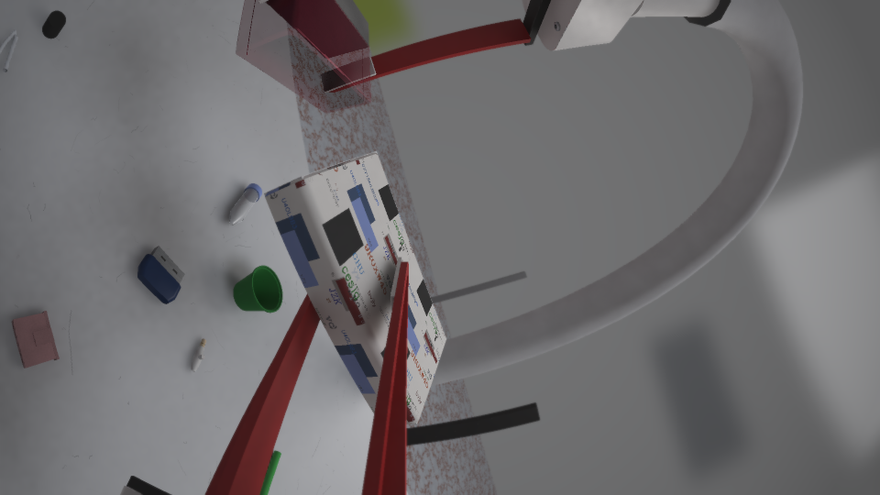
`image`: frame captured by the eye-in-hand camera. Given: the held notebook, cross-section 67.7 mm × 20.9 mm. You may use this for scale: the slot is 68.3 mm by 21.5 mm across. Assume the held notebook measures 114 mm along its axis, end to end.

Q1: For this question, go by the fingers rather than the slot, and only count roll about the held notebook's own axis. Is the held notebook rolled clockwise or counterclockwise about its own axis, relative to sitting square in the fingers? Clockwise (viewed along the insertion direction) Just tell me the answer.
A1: counterclockwise

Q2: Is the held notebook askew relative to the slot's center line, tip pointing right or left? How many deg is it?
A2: left, 18 deg

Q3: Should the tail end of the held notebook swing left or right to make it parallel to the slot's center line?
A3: left

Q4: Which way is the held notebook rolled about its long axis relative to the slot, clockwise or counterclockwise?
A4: counterclockwise

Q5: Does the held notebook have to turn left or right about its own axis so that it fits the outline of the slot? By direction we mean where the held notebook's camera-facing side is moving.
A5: right

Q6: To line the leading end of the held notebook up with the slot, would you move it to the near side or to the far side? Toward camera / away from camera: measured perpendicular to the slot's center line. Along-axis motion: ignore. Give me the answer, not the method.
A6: near side

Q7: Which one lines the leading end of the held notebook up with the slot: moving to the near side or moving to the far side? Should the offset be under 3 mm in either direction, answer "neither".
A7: near side

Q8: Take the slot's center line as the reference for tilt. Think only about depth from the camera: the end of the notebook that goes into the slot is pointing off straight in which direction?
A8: Toward the camera

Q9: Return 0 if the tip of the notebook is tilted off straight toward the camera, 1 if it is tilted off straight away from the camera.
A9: 0

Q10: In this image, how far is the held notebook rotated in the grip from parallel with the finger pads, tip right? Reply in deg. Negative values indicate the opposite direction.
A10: -19

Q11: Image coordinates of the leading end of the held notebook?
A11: [327, 168]

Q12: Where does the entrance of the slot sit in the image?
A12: [313, 80]

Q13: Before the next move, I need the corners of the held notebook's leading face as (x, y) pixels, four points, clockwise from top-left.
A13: [262, 193], [300, 176], [376, 151], [345, 163]

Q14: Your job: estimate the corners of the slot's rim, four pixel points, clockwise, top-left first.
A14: [242, 53], [292, 32], [366, 102], [327, 111]

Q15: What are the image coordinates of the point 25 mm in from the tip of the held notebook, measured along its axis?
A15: [348, 221]

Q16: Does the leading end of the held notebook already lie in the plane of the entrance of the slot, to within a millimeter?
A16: no

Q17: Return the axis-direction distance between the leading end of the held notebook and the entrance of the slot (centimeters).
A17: 3.66 cm

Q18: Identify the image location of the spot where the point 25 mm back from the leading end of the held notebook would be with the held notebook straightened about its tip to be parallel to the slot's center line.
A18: [331, 226]

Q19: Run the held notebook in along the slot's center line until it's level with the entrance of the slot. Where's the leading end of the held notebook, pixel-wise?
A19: [326, 91]
